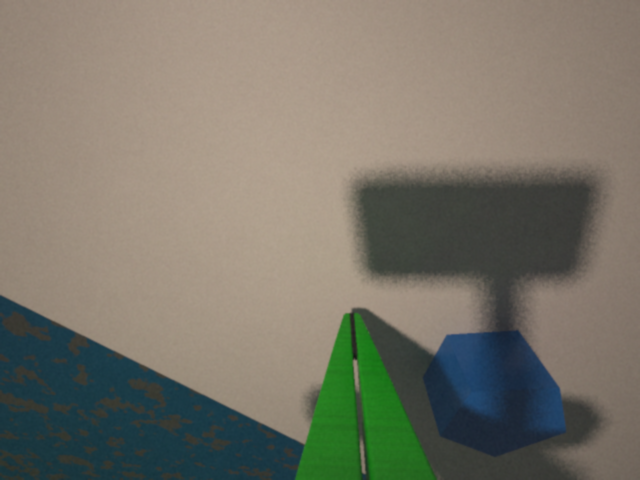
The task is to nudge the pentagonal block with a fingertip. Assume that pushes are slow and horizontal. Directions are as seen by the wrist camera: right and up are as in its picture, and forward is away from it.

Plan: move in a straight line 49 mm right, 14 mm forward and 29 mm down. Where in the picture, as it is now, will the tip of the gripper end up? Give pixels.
(453, 369)

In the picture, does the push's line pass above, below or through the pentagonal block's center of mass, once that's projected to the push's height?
Through it

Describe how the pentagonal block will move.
It slides along with almost no turn.

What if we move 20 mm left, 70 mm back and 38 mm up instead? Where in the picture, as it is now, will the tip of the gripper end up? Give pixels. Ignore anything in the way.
(284, 207)
